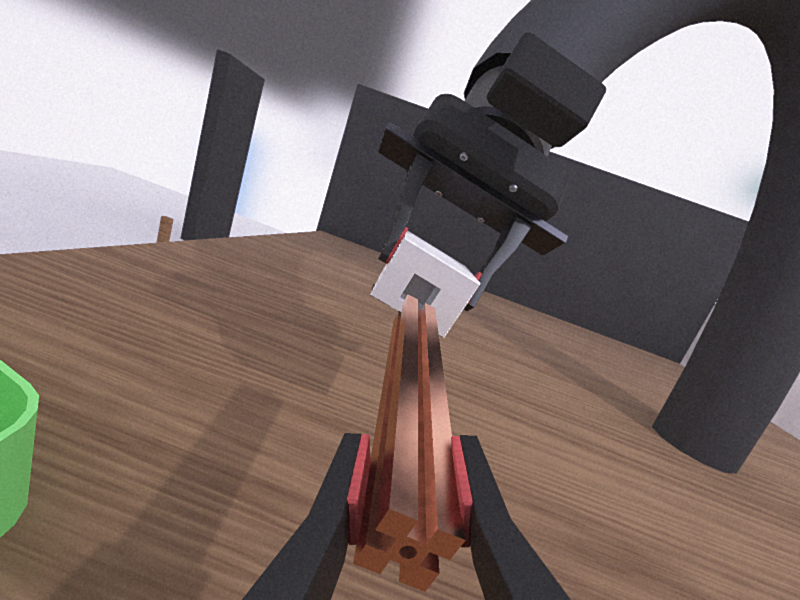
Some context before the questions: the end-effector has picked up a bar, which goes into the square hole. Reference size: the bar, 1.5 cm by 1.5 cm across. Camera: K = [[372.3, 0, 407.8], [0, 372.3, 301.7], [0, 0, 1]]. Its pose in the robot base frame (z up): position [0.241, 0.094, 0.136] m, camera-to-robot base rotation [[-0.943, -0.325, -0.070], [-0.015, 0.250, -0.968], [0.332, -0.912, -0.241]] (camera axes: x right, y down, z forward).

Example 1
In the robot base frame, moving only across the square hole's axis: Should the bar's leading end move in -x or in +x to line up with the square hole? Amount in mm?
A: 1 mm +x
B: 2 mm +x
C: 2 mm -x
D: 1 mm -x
D
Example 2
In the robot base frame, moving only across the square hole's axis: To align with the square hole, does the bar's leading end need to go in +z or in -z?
+z
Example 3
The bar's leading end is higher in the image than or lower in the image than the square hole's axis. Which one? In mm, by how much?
lower, 5 mm
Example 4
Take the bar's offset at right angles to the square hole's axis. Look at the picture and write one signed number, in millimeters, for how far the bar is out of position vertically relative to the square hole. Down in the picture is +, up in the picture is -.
+5 mm
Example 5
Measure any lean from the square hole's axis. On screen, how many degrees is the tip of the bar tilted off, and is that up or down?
5°, up
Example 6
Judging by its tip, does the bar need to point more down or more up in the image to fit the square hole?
down
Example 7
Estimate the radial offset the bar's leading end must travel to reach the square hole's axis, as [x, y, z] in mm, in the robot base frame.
[-1.1, 0.0, 5.7]
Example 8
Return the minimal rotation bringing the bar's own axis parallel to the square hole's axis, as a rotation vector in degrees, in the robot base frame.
[4, 0, -1]
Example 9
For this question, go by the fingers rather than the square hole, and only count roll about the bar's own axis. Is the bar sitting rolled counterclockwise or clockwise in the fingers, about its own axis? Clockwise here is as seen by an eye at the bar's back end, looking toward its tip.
clockwise
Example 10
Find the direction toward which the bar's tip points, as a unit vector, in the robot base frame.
[0.02, -1.00, 0.07]
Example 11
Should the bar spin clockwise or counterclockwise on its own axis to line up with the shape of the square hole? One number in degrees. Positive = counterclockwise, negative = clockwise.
-4
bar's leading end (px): [414, 314]
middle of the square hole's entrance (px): [419, 294]
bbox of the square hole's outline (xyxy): [398, 273, 441, 314]
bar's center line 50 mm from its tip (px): [413, 363]
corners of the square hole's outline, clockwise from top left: [414, 273], [441, 289], [424, 314], [398, 299]
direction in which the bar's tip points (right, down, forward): [0.02, -0.32, 0.95]
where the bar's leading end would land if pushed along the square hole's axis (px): [414, 303]
